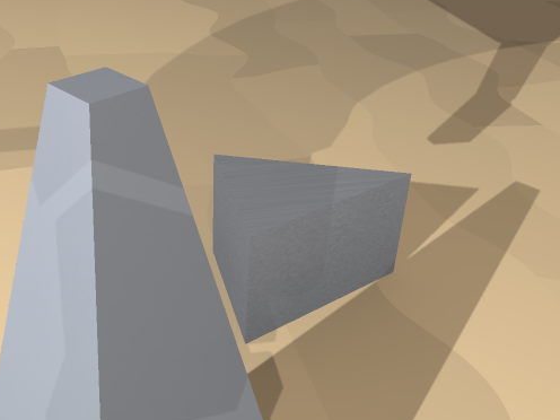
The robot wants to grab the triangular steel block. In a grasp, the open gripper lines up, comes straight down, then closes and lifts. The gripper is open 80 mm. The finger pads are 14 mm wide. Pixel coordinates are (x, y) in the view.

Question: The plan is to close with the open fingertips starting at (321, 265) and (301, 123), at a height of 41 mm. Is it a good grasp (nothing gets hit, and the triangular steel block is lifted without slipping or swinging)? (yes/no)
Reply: no
